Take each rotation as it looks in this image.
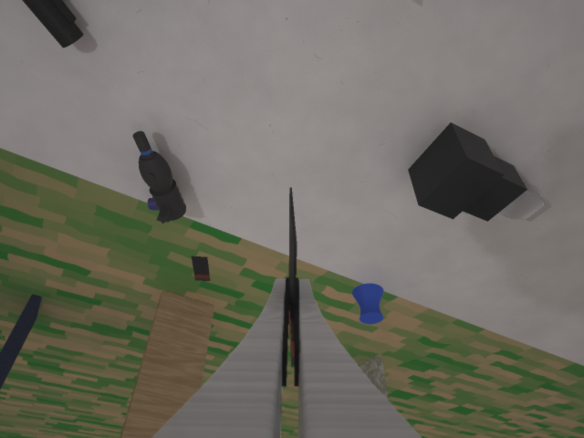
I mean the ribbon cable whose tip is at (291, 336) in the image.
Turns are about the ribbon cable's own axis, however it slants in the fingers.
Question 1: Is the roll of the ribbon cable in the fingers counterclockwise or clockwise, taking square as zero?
counterclockwise
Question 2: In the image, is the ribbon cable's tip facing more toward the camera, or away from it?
away
